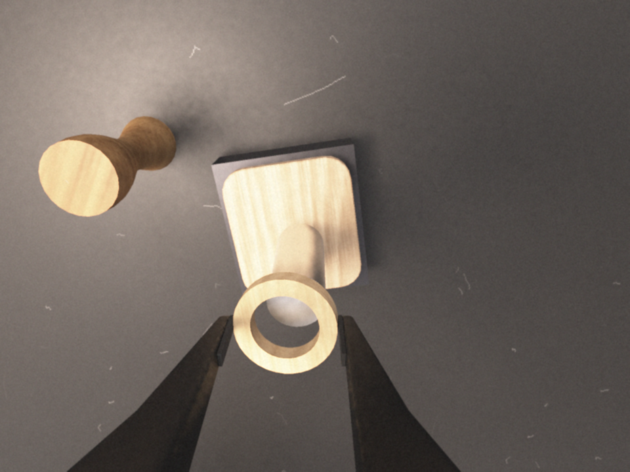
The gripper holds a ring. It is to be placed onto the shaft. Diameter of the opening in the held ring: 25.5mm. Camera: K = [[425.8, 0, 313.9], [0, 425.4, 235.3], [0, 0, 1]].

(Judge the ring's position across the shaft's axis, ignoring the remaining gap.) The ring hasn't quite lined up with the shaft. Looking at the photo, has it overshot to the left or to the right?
It has overshot to the left.
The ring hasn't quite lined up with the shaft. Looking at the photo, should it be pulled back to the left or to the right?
It should be pulled back to the right.
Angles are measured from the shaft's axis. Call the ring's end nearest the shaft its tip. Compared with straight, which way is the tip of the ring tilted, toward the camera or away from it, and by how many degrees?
Away from the camera, 4°
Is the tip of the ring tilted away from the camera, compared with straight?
Yes
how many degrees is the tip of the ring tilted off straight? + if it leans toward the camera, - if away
-4°
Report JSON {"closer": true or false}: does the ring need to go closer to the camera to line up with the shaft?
{"closer": true}
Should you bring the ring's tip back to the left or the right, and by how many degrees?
The left, 6°
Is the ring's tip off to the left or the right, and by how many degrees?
The right, 6°
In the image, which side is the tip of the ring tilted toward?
Right
